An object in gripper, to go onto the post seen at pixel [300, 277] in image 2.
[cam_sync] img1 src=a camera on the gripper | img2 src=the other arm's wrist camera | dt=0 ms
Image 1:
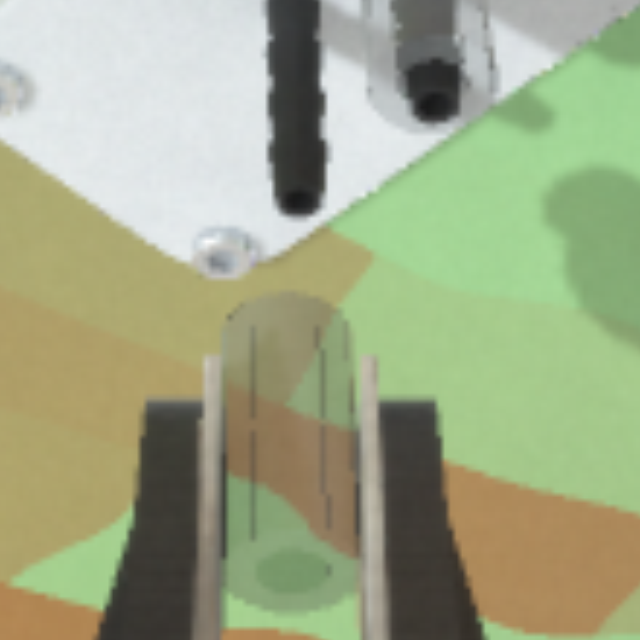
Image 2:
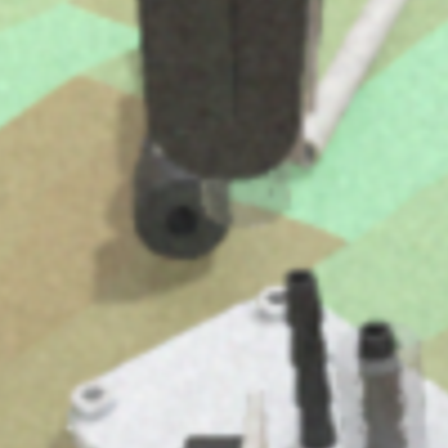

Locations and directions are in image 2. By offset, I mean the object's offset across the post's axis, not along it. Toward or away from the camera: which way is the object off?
Away from the camera
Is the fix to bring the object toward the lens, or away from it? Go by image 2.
Toward the lens, 2 mm.
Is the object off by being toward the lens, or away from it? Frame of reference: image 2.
Away from the lens, 2 mm.
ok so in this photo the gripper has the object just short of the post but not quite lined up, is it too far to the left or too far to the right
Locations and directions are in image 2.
too far to the left
